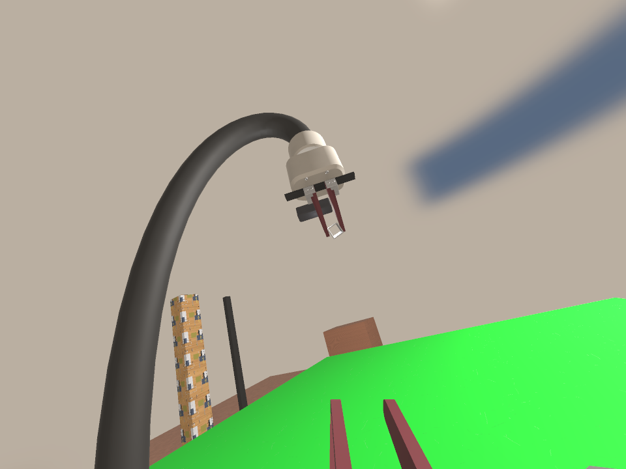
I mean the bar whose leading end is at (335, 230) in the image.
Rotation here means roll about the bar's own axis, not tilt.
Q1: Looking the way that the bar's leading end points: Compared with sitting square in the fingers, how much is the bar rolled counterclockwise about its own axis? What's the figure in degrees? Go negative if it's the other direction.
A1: -17
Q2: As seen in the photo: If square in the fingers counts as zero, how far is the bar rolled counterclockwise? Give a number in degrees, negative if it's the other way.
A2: 17
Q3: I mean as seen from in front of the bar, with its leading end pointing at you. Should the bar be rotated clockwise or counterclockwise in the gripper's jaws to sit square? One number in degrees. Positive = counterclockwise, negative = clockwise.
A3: -17
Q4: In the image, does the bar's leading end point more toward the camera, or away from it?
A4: toward
